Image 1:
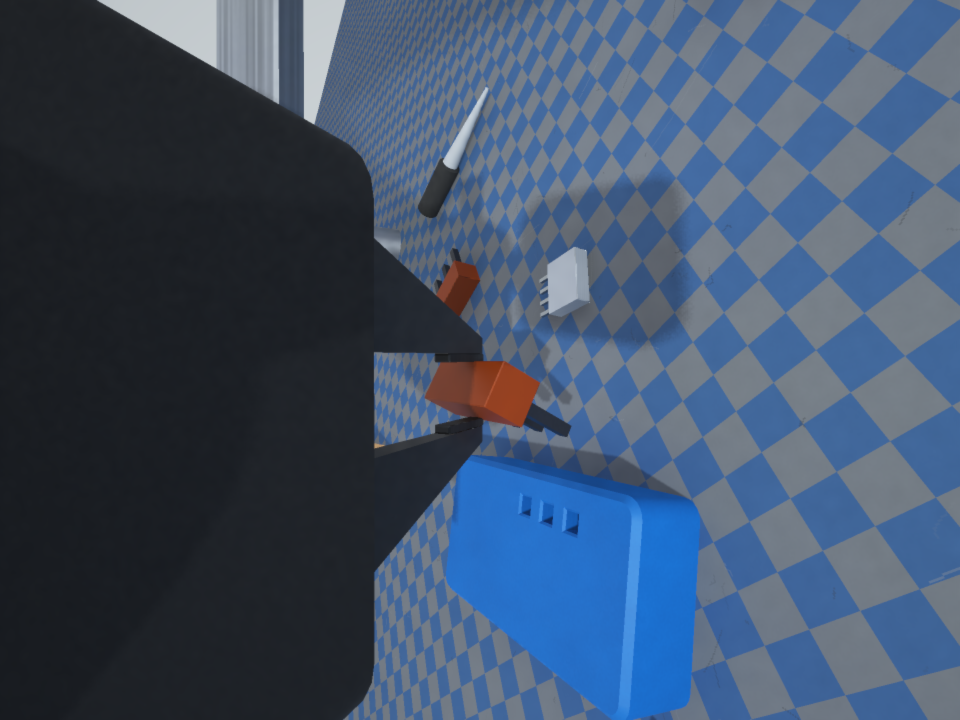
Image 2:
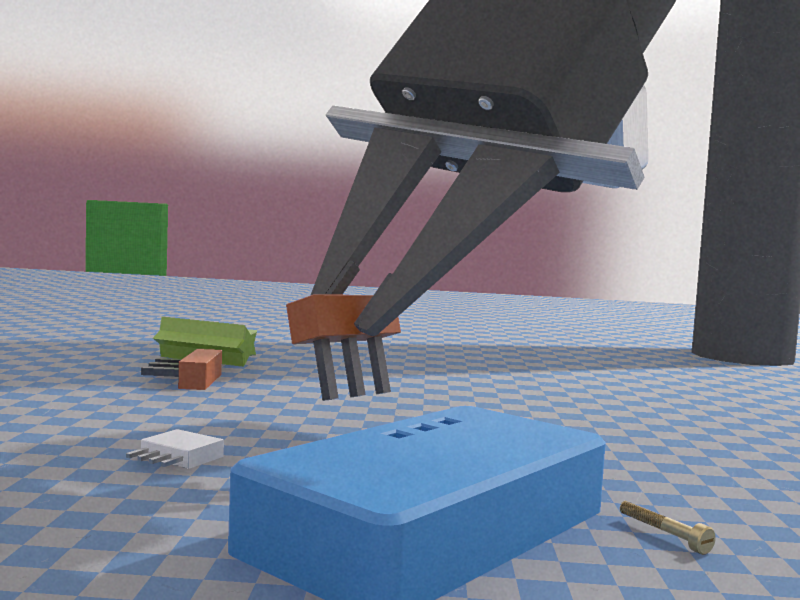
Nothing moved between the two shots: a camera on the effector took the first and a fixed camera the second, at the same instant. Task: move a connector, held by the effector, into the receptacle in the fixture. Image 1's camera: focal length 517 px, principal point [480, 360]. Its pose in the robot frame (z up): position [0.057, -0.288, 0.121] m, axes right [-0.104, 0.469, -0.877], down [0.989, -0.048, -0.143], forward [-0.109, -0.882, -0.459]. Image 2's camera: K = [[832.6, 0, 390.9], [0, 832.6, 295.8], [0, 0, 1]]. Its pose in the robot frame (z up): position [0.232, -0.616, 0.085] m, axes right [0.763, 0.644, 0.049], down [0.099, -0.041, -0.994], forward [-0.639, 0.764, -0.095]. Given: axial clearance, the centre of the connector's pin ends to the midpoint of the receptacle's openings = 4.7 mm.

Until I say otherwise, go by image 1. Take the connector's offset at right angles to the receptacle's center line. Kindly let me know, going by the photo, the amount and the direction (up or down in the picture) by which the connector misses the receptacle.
Up, 26.3 mm
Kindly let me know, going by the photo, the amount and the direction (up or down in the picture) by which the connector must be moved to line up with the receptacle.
Down, 26.3 mm
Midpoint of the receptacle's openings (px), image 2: [423, 427]
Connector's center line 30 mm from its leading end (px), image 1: [465, 383]
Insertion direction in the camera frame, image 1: [0.88, 0.14, 0.46]
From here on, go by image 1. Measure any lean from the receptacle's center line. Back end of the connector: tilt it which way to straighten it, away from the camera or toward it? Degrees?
Away from the camera, 5°
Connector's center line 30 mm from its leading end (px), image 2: [343, 304]
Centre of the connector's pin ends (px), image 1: [540, 426]
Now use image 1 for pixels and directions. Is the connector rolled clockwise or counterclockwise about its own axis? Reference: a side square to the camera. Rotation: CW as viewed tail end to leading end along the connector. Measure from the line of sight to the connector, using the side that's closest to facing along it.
Counterclockwise
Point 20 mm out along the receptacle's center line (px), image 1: [489, 512]
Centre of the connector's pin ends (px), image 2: [357, 396]
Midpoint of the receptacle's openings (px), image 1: [546, 513]
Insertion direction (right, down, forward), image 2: [-0.05, 0.99, 0.10]
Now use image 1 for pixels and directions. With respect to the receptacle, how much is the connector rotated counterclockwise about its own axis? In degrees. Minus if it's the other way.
-2
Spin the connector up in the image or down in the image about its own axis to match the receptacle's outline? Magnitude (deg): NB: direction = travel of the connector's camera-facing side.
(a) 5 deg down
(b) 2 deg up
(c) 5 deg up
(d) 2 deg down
b
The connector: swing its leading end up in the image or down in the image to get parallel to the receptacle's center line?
Up
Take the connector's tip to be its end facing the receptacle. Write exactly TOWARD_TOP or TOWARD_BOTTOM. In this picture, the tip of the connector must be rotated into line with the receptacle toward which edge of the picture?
TOWARD_TOP
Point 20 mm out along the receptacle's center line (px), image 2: [426, 361]
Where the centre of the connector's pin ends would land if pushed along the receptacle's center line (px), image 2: [357, 410]
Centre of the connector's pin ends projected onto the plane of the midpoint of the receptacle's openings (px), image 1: [552, 427]
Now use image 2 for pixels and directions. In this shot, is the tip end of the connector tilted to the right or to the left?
It's tilted to the right.
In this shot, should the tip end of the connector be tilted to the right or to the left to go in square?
It should be tilted to the left.
